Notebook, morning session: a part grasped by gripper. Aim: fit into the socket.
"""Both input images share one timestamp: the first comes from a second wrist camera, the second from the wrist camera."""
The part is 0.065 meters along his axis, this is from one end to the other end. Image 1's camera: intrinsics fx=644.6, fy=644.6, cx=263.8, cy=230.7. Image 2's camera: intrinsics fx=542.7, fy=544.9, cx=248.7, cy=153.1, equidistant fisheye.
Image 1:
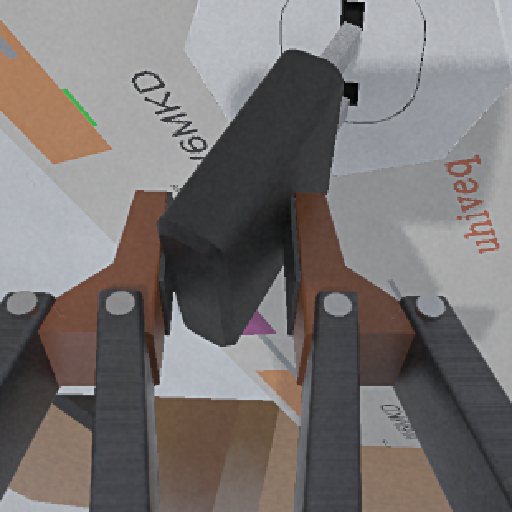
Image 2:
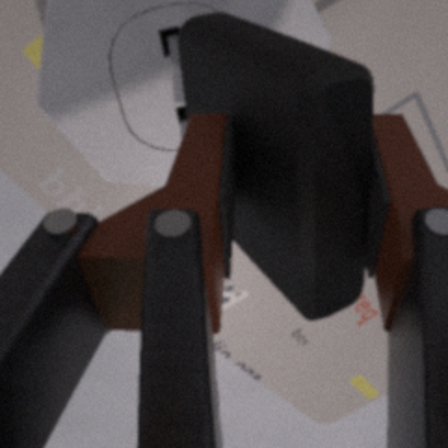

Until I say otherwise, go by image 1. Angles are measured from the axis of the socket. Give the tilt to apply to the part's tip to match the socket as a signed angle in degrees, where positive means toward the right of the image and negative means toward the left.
-16.5°
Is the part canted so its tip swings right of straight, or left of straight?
Right
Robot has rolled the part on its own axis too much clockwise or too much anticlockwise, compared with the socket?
clockwise
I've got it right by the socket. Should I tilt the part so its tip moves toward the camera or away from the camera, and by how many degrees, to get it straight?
Tip away from the camera, 7.4°
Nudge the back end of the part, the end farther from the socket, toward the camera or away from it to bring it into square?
Toward the camera
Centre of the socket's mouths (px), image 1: (350, 57)
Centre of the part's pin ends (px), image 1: (346, 71)
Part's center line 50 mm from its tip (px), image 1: (236, 237)
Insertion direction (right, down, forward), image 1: [0.21, -0.78, 0.59]
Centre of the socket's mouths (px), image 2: (179, 81)
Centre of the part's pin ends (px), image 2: (181, 90)
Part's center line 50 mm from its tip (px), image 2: (290, 172)
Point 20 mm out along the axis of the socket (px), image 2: (188, 119)
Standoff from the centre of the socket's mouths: 5.4 mm
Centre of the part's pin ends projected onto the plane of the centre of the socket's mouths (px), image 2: (179, 81)
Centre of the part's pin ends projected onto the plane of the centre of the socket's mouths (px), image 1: (349, 57)
